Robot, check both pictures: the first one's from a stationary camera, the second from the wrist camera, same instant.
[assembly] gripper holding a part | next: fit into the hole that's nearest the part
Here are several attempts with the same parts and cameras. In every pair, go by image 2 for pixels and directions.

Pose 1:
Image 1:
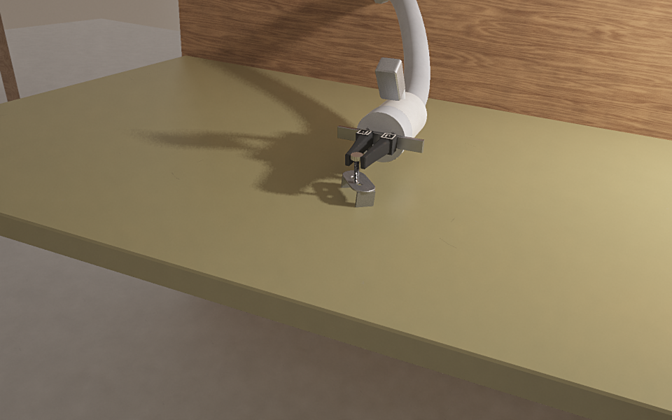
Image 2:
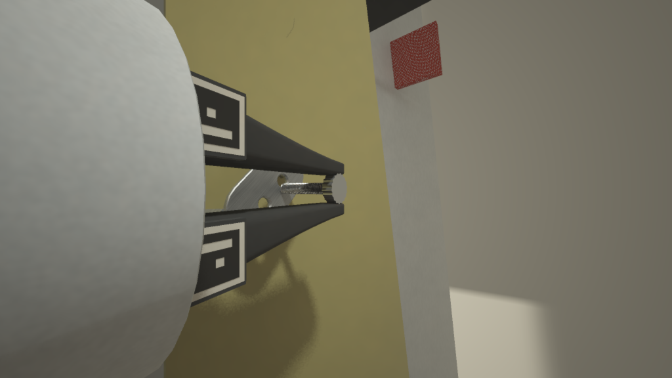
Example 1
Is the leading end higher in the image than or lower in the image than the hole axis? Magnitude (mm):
lower, 4 mm
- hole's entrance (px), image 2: (283, 181)
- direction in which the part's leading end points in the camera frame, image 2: [-0.85, 0.00, 0.52]
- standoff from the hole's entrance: 0 mm

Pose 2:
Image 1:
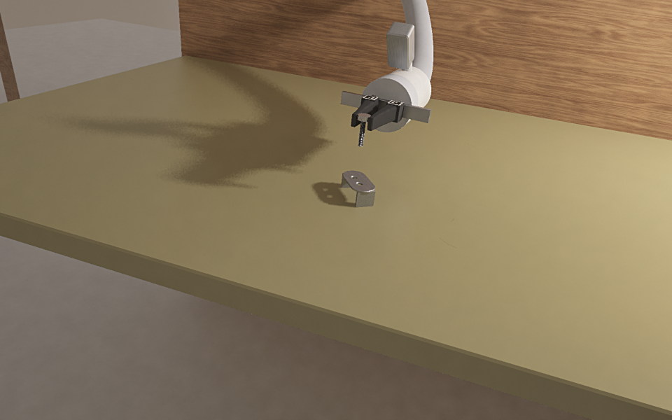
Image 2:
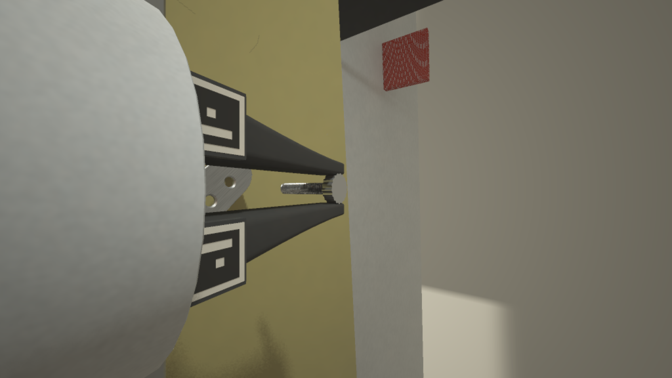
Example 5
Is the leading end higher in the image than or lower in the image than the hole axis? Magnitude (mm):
lower, 4 mm
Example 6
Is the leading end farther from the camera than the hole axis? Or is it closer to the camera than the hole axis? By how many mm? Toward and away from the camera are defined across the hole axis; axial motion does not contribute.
farther, 1 mm
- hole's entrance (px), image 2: (230, 182)
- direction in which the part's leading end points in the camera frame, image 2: [-0.85, 0.00, 0.52]
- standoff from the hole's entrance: 47 mm

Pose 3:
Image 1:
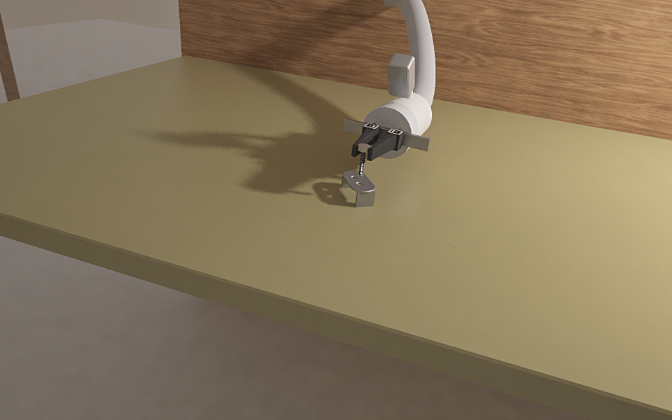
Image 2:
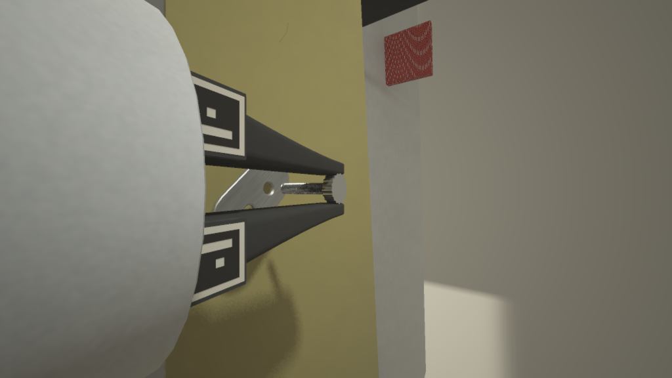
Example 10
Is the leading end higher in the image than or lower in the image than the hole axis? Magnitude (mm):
0 mm
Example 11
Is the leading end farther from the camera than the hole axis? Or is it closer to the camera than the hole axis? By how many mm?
0 mm
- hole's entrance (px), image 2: (268, 188)
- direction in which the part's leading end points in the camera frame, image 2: [-0.85, 0.00, 0.52]
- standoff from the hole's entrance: 12 mm

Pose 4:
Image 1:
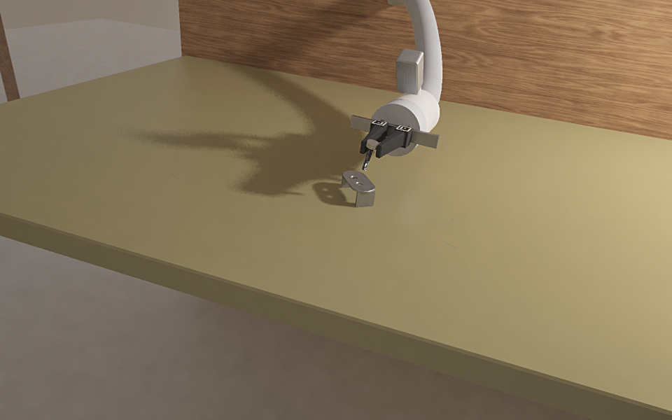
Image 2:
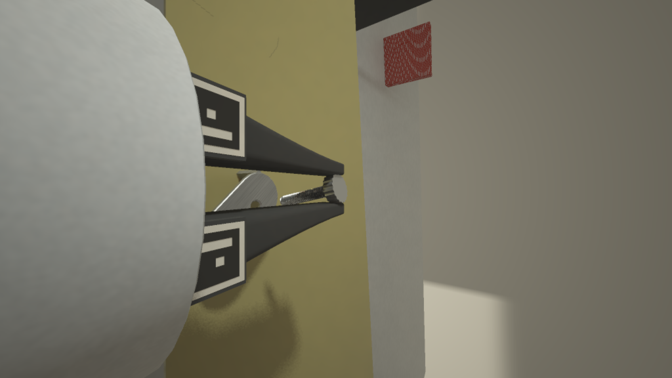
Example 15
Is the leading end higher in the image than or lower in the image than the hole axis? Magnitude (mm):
higher, 4 mm
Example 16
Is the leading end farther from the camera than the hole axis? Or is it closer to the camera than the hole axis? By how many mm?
farther, 1 mm
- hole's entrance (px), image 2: (256, 206)
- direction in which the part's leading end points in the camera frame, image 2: [-0.86, 0.21, 0.47]
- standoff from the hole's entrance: 20 mm
